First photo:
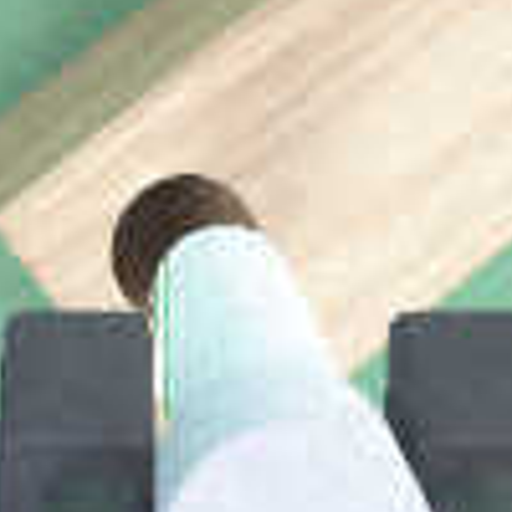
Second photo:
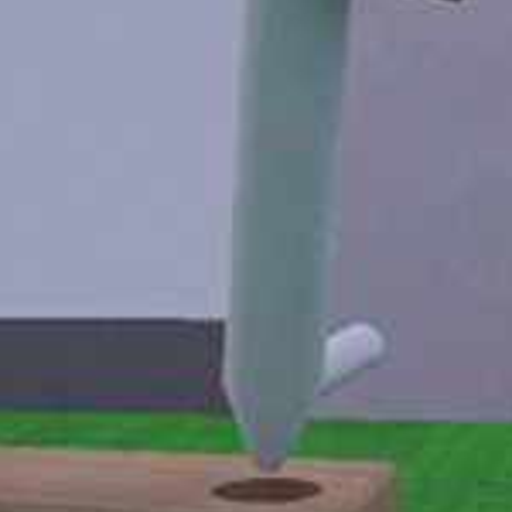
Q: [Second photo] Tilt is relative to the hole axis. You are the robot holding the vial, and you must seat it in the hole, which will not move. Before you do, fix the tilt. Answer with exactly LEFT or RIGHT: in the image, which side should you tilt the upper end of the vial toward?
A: LEFT
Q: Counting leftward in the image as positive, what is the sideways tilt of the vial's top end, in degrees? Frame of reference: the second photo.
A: -5°
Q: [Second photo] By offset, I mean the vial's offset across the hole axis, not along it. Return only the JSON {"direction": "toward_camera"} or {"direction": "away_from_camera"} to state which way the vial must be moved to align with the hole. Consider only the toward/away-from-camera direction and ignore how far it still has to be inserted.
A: {"direction": "toward_camera"}
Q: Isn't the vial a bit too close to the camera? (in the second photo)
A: No
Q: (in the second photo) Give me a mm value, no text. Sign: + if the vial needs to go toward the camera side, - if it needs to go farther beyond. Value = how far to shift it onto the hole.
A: 3.0
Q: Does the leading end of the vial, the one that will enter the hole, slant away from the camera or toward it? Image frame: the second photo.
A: away
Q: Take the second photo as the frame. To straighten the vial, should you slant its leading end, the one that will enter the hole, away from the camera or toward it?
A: toward
